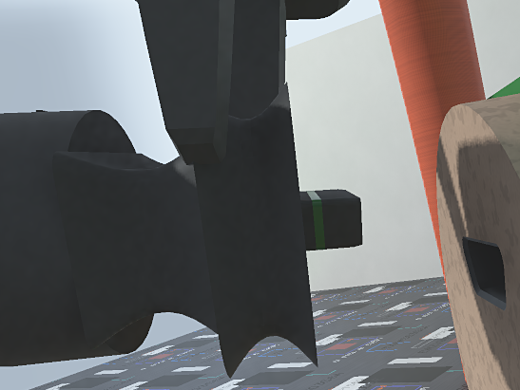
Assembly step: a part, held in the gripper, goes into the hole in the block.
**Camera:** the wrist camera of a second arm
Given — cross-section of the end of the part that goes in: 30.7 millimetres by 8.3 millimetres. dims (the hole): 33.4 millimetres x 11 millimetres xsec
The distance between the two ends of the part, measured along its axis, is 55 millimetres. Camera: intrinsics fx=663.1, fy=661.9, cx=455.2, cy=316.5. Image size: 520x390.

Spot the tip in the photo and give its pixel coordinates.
(353, 215)
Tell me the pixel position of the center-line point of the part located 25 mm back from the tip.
(208, 226)
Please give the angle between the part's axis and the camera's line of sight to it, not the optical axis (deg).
85
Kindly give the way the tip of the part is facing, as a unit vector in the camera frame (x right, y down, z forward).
[0.97, -0.11, 0.22]
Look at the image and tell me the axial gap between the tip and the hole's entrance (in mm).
23.2
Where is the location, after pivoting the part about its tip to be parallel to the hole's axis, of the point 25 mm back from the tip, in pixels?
(213, 243)
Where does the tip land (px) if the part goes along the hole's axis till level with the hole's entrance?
(477, 190)
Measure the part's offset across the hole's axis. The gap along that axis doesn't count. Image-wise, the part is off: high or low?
High
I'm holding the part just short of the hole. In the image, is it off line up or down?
up
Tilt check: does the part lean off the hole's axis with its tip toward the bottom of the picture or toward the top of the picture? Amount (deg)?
7° down
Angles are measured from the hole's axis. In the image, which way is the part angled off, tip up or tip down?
Tip down
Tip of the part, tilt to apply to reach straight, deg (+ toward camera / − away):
4°
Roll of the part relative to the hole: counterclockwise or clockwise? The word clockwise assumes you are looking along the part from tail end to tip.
Clockwise
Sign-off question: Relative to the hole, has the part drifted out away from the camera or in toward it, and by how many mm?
In toward the camera, 8.9 mm
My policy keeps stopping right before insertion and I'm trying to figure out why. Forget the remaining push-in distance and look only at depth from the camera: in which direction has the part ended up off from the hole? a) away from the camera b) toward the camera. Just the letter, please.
b
